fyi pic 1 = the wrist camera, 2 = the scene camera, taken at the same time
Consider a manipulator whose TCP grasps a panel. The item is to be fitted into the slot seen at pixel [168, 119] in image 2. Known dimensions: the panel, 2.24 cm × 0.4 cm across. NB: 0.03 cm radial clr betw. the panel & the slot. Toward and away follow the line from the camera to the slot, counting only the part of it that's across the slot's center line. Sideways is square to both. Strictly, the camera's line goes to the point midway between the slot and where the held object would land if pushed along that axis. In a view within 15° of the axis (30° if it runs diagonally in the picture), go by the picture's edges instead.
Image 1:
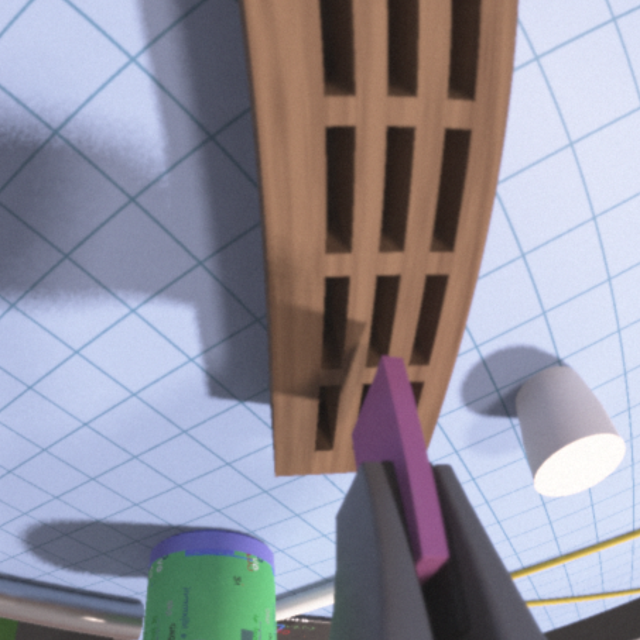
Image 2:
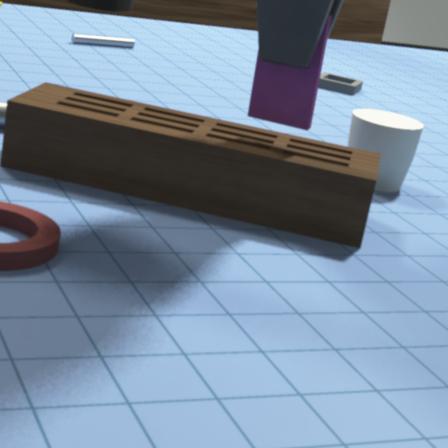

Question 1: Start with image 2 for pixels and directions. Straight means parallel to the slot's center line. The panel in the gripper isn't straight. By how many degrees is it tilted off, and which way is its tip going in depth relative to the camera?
2°, tip away from the camera
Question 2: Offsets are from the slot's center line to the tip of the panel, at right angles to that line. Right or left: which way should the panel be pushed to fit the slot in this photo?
It should be pushed to the left.
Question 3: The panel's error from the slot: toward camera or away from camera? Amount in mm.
Toward camera, 7.3 mm.
